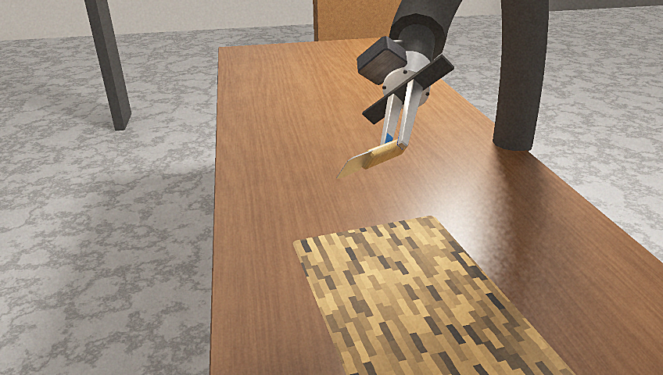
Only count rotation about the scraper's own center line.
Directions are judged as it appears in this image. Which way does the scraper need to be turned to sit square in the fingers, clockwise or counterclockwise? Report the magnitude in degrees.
Clockwise, 19.8°

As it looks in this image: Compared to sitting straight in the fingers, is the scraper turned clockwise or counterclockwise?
Counterclockwise

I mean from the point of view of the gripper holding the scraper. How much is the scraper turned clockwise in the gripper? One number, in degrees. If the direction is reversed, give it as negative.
19.8

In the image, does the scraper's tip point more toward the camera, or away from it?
Toward

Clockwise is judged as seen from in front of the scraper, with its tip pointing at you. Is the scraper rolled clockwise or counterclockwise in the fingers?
Counterclockwise
